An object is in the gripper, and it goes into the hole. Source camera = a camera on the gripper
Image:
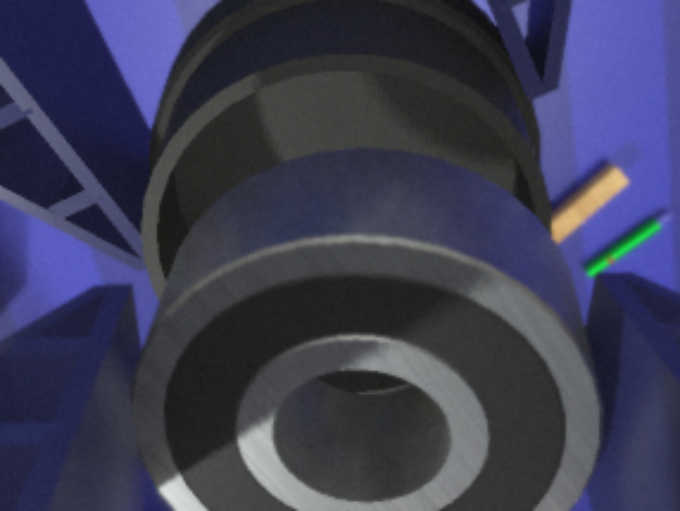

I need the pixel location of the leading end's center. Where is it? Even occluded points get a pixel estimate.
(367, 334)
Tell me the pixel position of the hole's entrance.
(345, 249)
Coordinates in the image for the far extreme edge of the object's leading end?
(371, 481)
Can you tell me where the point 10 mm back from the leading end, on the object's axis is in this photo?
(362, 411)
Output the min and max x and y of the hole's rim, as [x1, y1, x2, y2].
[157, 71, 535, 392]
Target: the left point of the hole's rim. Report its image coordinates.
(158, 256)
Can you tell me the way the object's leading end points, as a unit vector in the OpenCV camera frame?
[0.10, -0.57, 0.82]
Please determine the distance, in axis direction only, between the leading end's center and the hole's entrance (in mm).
11.4 mm
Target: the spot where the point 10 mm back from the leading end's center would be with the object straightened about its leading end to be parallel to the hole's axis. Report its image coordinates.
(371, 412)
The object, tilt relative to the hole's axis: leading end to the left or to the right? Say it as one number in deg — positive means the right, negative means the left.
4
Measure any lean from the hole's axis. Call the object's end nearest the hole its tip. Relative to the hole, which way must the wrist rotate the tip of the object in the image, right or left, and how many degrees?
Left, 4 degrees
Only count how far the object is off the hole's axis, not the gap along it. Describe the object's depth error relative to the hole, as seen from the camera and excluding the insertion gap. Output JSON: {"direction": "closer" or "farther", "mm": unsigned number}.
{"direction": "farther", "mm": 1.6}
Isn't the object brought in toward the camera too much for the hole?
No
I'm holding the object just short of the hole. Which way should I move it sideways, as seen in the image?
Left.
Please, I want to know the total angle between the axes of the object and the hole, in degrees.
4°
